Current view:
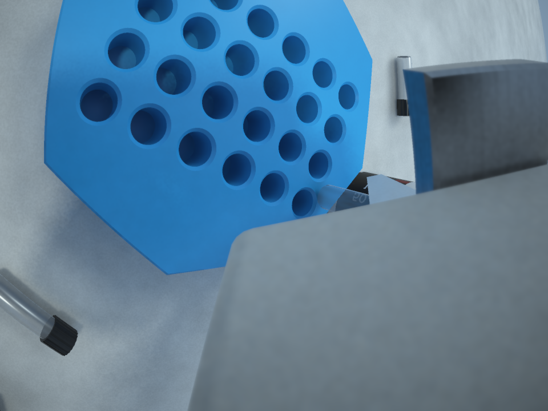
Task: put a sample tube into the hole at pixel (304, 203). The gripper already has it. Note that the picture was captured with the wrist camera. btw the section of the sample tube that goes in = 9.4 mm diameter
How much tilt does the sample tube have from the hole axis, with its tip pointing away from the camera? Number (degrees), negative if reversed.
0
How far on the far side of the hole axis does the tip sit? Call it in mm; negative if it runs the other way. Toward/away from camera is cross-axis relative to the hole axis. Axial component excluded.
+6.1
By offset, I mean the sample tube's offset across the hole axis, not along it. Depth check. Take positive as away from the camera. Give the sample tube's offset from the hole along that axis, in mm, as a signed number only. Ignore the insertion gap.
+6.1
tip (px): [325, 196]
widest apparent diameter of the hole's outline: 28 px
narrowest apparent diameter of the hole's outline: 20 px
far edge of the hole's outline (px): [313, 206]
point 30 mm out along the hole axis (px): [367, 225]
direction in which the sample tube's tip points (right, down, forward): [-0.57, -0.22, 0.79]
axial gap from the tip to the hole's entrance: 3.4 mm
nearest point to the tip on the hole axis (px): [310, 205]
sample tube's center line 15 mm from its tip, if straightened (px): [355, 205]
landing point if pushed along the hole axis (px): [319, 194]
